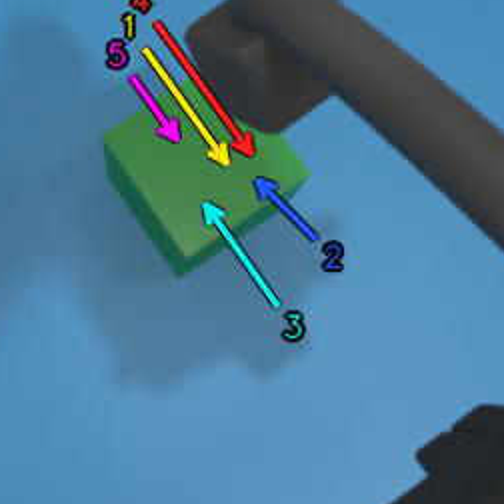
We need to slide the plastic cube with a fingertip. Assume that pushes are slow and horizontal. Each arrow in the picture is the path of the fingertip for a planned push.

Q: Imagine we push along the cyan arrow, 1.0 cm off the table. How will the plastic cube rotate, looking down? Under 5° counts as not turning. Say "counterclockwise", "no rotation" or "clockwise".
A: no rotation
